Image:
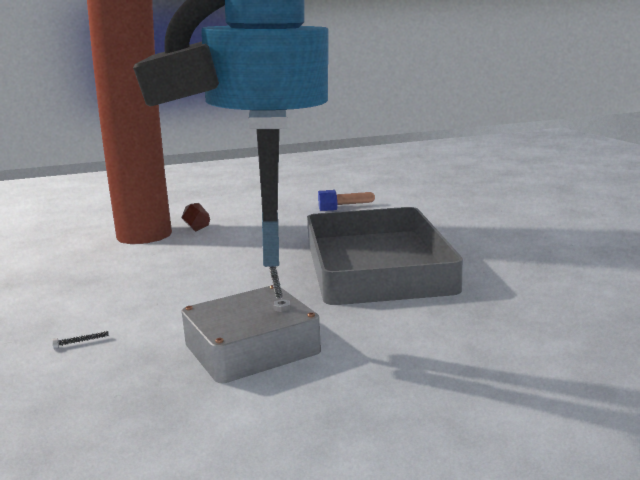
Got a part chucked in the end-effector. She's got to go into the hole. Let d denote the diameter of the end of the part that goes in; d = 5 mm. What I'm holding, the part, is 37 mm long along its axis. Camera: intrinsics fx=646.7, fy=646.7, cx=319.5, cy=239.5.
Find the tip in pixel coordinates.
(279, 297)
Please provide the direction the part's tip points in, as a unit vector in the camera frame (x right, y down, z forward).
[0.19, 0.93, 0.32]
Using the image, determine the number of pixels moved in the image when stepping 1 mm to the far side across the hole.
0.6
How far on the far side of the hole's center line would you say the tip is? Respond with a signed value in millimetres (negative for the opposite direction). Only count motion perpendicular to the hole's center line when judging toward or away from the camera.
0
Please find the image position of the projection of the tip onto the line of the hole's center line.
(281, 297)
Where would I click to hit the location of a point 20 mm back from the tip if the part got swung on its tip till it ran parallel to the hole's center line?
(277, 269)
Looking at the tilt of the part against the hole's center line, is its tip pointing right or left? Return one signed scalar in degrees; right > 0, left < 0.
8.2
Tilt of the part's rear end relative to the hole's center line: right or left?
left
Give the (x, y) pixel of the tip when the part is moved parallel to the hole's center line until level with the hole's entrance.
(279, 302)
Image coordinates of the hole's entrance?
(281, 302)
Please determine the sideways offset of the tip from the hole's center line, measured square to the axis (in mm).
1 mm
